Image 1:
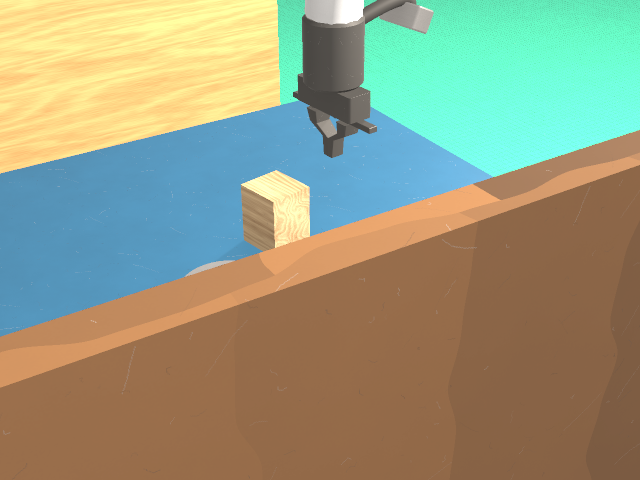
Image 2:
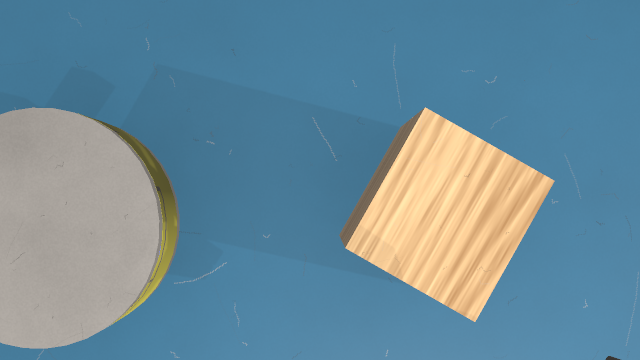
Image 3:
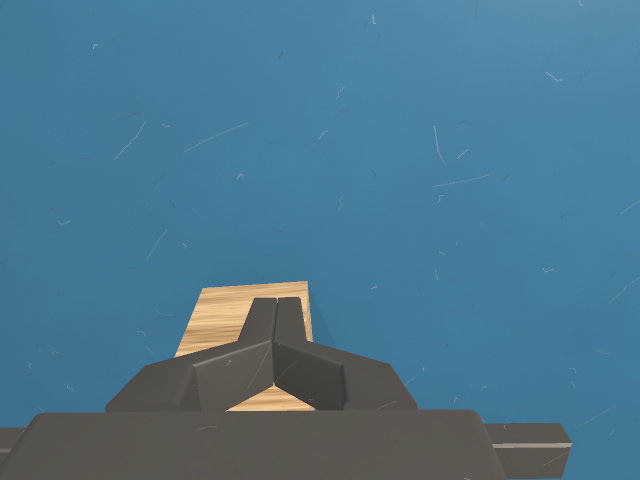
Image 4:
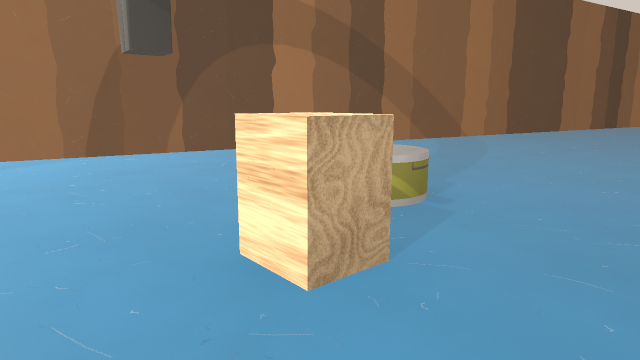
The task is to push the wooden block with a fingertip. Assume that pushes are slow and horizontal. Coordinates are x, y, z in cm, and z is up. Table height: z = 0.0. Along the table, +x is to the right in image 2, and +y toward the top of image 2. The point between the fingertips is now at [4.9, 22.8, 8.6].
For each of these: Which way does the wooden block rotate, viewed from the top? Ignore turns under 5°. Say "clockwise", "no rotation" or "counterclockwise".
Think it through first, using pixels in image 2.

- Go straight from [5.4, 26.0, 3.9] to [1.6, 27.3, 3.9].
Center of mass: [432, 211]
Path: [572, 254] to [462, 219]
The line of the push goes through the center of mass.
That leaves almost no lever to turn it.
Answer: no rotation
